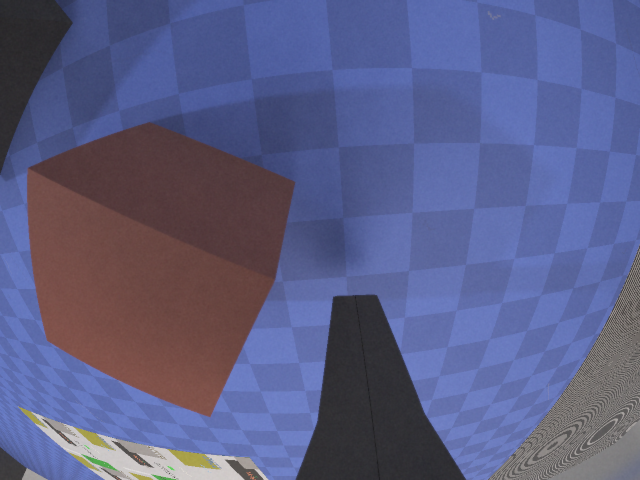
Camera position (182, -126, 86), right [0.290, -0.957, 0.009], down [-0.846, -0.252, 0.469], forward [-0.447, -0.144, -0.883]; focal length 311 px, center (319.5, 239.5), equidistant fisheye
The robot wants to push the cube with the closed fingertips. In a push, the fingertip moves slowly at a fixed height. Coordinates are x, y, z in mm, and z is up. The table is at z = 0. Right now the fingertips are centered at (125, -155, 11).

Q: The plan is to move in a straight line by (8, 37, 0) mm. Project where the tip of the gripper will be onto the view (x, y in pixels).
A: (240, 253)

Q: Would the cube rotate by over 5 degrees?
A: No

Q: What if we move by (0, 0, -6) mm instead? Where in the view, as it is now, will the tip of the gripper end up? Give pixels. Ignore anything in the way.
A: (352, 291)
